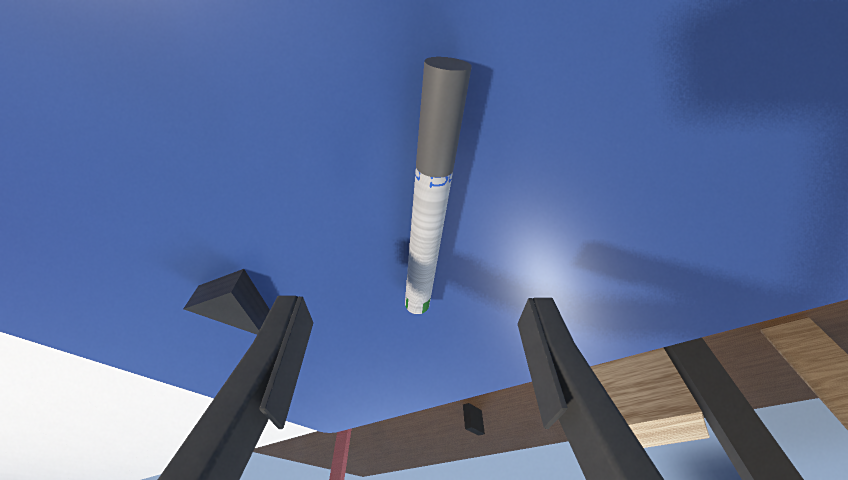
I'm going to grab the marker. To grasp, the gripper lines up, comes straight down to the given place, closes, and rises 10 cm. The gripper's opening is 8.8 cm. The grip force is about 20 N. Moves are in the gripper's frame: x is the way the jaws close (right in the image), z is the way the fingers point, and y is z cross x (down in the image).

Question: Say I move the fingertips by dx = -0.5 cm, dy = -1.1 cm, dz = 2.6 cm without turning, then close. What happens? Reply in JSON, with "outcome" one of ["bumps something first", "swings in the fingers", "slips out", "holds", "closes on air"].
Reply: {"outcome": "closes on air"}
